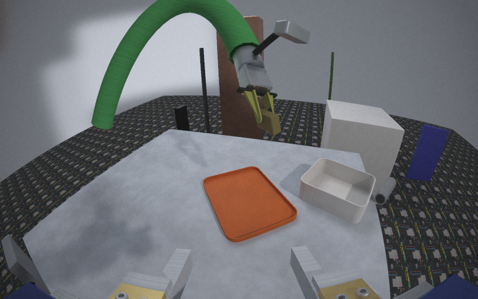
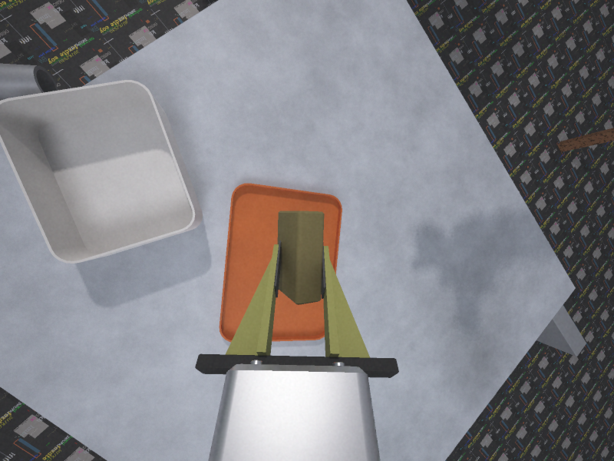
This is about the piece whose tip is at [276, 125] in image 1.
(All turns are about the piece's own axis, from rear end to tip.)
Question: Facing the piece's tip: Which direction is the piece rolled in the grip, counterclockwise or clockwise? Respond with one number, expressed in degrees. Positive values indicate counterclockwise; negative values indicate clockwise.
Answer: 26
